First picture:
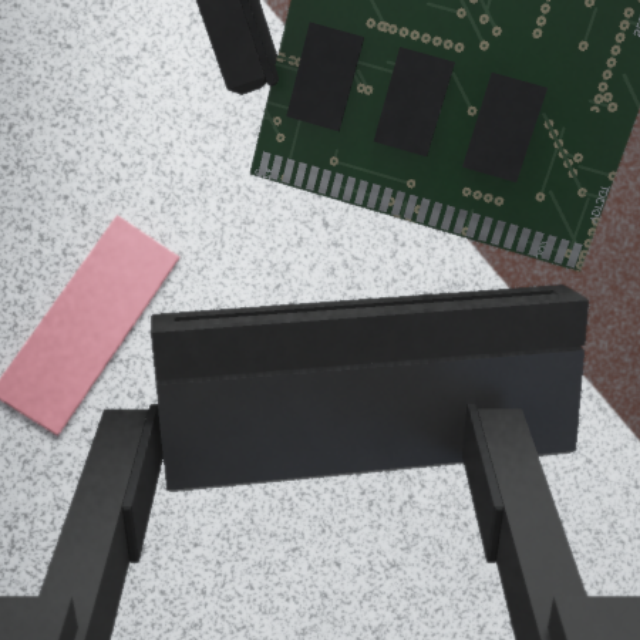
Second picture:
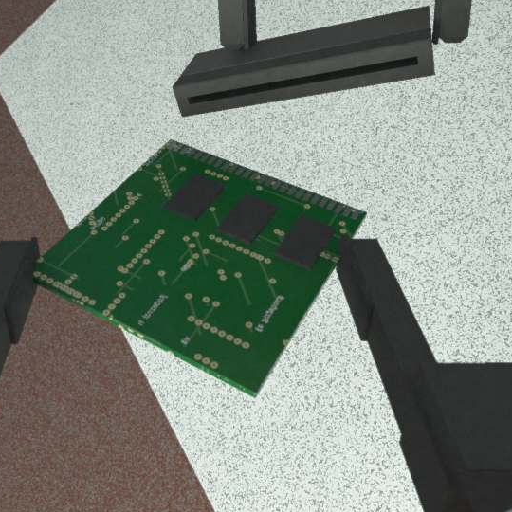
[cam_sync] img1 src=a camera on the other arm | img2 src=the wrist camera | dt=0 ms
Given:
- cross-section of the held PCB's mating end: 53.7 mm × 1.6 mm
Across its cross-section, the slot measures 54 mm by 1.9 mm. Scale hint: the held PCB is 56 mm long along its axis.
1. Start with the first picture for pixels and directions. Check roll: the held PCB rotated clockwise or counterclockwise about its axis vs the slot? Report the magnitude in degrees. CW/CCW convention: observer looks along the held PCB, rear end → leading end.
clockwise, 20 degrees
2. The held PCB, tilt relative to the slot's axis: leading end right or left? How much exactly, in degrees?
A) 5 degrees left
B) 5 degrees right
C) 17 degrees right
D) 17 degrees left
D
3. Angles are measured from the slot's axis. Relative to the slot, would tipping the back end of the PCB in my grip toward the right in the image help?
No
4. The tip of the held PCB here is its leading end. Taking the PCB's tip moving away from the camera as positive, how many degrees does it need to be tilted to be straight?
5°
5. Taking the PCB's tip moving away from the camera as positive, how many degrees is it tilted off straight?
-5°
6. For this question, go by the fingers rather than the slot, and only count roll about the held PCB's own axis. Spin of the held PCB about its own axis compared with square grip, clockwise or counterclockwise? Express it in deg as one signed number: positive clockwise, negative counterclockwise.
0
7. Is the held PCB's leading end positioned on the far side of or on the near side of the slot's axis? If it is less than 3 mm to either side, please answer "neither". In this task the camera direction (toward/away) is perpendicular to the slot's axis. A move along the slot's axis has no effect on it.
far side
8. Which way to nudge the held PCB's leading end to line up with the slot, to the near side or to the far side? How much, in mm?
near side, 21 mm
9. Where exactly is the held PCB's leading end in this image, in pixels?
(412, 222)
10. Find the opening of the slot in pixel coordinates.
(370, 305)
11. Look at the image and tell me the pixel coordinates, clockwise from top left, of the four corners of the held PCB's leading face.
(253, 175), (255, 175), (574, 269), (575, 270)
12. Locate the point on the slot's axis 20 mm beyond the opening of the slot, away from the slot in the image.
(369, 156)
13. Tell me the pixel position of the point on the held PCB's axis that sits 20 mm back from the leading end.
(451, 90)
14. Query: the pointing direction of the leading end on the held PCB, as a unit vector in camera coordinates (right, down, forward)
[-0.26, 0.91, 0.32]
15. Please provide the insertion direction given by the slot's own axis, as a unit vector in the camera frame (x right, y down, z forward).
[0.03, 0.92, 0.38]
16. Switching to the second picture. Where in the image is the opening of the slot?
(295, 82)
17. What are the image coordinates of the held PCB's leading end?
(262, 175)
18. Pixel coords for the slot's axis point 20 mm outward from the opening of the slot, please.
(281, 120)
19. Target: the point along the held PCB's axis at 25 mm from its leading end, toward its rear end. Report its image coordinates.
(211, 235)
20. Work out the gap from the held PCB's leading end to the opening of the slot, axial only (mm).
7 mm
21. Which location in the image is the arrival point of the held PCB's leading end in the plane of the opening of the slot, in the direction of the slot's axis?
(268, 160)
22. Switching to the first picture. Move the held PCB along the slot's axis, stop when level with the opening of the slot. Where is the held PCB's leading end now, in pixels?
(411, 269)
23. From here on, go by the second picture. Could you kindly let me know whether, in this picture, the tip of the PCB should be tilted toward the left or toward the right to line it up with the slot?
The tip should be tilted toward the left.
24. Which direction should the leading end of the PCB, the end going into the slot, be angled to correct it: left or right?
left
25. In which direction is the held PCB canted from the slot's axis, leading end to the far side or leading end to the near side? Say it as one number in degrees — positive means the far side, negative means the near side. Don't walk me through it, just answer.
-9
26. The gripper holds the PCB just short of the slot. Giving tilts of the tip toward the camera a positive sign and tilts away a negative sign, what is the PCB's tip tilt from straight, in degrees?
+9°
